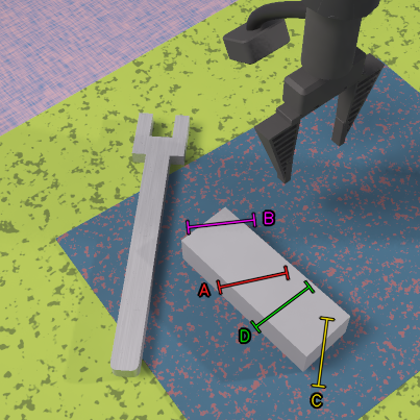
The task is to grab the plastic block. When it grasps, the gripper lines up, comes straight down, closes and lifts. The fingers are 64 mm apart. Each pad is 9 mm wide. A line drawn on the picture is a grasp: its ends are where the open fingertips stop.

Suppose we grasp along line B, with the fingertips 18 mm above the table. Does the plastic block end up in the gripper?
No
